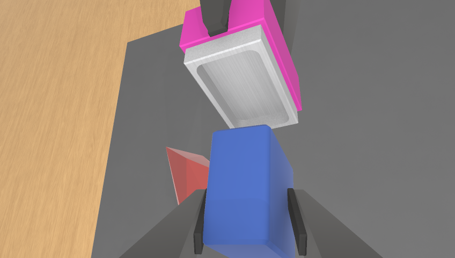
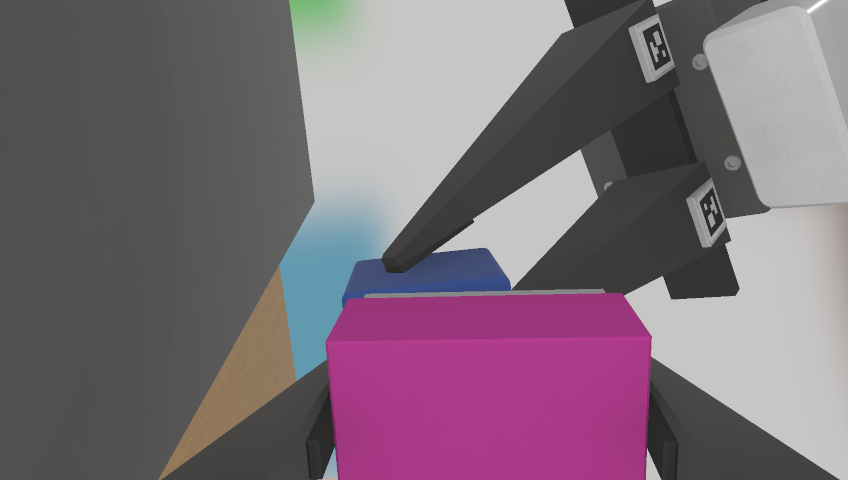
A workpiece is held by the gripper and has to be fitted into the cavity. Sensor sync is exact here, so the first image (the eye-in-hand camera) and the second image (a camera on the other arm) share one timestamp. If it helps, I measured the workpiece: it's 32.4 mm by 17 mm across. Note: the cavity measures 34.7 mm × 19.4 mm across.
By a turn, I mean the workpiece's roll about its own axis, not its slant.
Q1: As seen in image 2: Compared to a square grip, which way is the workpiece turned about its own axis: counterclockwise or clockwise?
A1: Clockwise
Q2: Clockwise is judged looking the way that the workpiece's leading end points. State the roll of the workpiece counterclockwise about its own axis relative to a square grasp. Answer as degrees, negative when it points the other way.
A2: 18
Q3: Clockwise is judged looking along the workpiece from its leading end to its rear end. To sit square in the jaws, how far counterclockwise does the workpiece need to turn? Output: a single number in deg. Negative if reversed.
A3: 18
